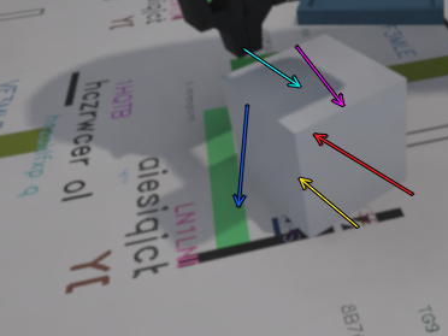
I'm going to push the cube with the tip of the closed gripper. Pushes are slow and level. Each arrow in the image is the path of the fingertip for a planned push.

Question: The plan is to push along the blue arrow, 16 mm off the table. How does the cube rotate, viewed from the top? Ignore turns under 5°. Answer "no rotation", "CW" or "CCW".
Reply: CCW
